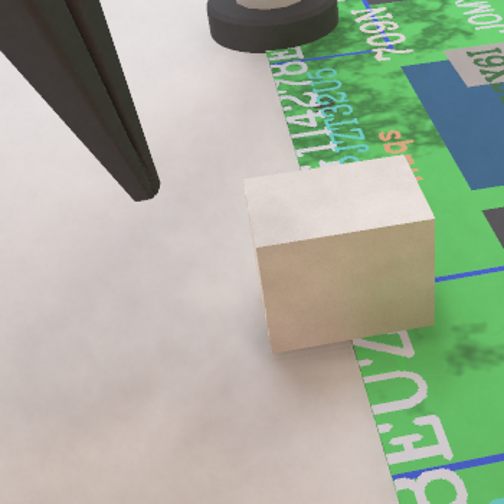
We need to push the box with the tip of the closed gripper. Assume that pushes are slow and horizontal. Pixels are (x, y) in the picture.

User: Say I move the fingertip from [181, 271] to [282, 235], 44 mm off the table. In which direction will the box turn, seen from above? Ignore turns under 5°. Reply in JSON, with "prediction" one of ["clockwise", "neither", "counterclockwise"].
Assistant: {"prediction": "neither"}
